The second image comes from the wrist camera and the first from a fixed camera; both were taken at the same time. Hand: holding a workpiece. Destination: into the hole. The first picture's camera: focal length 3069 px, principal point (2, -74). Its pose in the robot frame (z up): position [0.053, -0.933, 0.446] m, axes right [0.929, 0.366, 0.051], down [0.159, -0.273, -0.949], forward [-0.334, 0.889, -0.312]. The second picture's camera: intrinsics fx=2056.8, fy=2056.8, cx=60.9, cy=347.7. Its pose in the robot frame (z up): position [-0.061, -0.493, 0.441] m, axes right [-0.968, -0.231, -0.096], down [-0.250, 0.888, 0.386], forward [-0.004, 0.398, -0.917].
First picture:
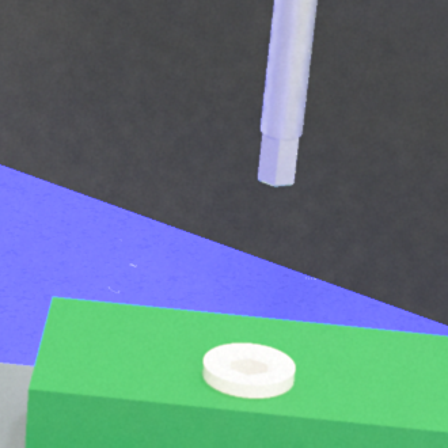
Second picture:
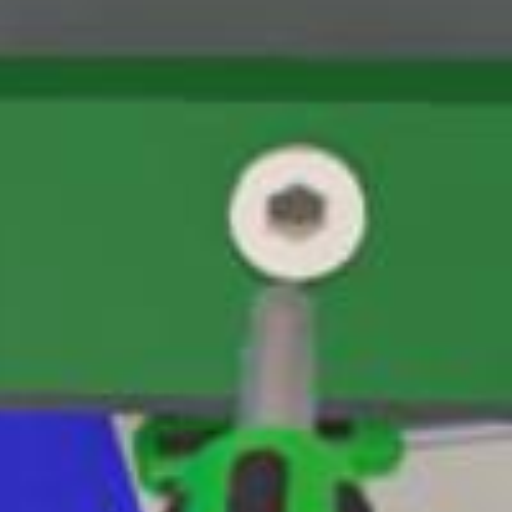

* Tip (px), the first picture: (275, 179)
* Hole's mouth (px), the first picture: (249, 364)
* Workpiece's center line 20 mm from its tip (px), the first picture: (286, 82)
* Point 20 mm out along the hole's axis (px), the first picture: (257, 270)
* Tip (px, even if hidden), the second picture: (283, 310)
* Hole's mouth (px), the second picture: (297, 216)
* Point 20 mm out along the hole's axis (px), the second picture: (299, 269)
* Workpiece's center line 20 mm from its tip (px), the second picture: (279, 377)
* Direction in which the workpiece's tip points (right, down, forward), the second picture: [0.12, -0.37, 0.92]
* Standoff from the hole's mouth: 4.0 cm
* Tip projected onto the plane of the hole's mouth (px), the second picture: (282, 198)
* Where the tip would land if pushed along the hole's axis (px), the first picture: (259, 370)

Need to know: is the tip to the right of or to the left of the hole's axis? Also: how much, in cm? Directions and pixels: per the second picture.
0.2 cm left

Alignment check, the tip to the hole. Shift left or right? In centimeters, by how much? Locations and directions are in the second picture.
0.2 cm right

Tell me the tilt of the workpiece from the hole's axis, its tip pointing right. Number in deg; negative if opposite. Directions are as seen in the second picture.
1

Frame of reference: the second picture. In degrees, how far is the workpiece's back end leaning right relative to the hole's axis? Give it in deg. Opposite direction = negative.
-1

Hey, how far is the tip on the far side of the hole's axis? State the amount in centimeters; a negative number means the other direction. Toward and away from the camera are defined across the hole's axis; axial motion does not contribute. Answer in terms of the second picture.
-0.3

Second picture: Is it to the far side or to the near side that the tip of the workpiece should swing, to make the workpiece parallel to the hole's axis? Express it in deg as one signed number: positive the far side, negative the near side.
-1

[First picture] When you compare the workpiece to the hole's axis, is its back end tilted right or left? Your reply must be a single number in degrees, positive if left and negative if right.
-1
